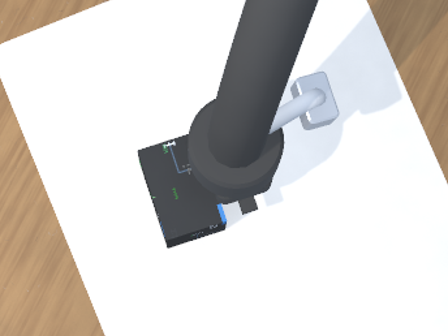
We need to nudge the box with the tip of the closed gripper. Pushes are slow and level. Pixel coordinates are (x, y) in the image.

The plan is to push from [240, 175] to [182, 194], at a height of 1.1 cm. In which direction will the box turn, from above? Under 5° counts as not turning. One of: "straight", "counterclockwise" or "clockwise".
straight
